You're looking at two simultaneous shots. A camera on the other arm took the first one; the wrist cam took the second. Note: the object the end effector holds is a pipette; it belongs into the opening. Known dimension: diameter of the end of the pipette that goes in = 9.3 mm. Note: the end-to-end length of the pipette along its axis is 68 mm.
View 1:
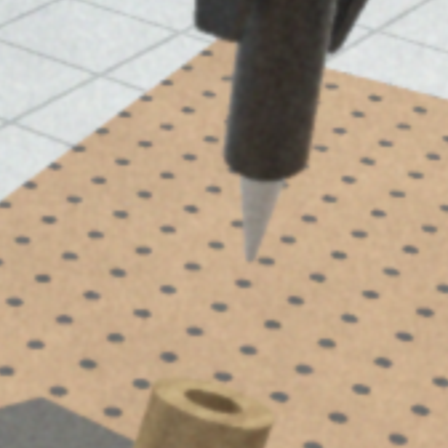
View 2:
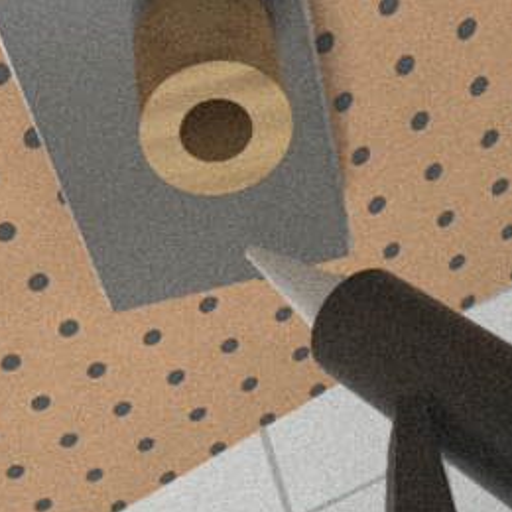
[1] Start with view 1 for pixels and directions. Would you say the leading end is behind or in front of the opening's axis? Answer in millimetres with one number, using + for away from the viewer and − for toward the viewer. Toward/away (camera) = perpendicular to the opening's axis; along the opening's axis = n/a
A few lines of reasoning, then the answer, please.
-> View 1: leading end at (250, 258), opening at (213, 401)
View 2: leading end at (250, 251), opening at (216, 131)
Let g be the gap along the axis, d the offset away from view 1's camera, and s the offset to the right in view 1
s ≈ -1.9 mm
In view 1 it looks 27.4 mm out along the axis: 0.95 g + 0.3 d = 27.4
In view 2 it looks 2.2 mm across the axis (right is positive): -0.87 d - 0.49 s = 2.2
Solving: g = 29.3 mm, d = -1.5 mm
Answer: -1.5
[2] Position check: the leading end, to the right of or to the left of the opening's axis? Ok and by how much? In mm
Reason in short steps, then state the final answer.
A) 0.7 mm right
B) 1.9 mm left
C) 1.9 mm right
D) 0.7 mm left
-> Leading end at (250, 258), opening at (213, 401)
Gap along the axis ≈ 29.2 mm
Pushed straight in, it lands at (203, 400)
Its miss has a component of 10.1 px to the left
Scale that way ≈ 5.24 px/mm
Offset = 10.1 / 5.24 = 1.9 mm
Answer: B
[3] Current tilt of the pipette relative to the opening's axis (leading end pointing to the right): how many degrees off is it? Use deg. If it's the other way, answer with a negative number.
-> 7
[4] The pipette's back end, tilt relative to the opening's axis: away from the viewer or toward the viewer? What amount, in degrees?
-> toward, 29°
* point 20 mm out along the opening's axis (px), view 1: (245, 305)
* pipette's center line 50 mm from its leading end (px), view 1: (284, 32)
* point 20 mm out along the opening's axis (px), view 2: (227, 208)
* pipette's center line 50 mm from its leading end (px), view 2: (502, 419)
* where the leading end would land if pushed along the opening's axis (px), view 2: (230, 134)
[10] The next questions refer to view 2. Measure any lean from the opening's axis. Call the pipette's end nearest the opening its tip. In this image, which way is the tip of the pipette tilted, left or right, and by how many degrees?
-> Left, 29 degrees
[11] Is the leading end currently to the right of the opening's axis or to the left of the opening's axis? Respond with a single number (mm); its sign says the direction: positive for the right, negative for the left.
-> 2.2
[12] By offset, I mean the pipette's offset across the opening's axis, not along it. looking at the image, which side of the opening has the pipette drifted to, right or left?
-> right
